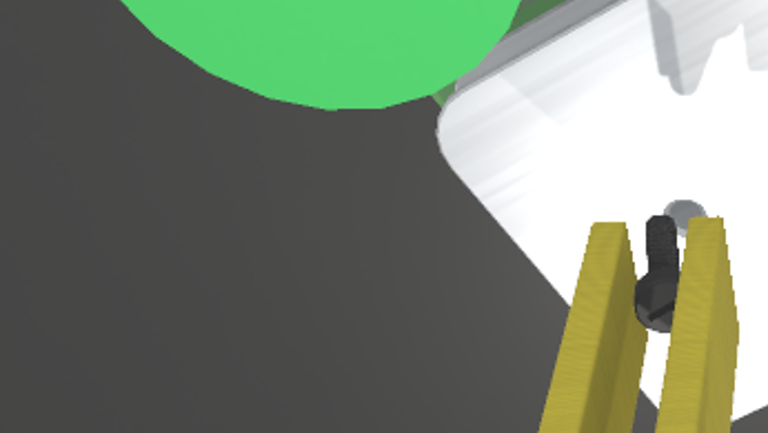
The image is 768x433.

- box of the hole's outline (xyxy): [668, 203, 702, 232]
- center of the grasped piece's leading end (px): (660, 226)
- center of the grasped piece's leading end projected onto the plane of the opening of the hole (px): (674, 158)
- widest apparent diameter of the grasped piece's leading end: 32 px
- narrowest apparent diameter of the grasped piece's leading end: 27 px
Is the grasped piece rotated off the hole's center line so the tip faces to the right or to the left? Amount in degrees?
left, 8°
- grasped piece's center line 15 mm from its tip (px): (665, 291)
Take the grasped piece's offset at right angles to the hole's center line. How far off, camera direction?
9 mm too close to the camera.
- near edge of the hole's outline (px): (688, 204)
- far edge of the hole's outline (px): (682, 232)
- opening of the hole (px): (685, 218)
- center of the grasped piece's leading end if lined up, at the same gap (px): (672, 289)
